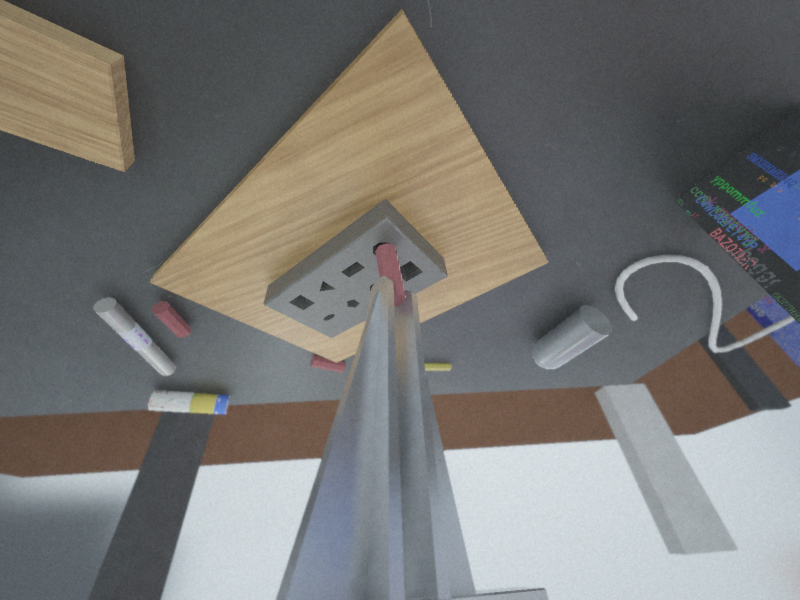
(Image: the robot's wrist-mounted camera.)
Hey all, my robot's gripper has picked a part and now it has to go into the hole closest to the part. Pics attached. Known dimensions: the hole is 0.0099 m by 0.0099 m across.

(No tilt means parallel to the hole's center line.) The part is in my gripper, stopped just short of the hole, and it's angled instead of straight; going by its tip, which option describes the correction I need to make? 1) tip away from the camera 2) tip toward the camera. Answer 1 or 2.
1

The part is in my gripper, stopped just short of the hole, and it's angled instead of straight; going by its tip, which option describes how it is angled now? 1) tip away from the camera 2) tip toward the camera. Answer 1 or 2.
2

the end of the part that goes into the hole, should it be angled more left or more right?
right

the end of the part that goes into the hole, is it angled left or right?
left

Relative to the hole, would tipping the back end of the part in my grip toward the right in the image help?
No

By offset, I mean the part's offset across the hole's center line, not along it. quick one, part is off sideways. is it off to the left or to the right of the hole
to the right

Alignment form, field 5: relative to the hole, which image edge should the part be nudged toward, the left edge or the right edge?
Left edge
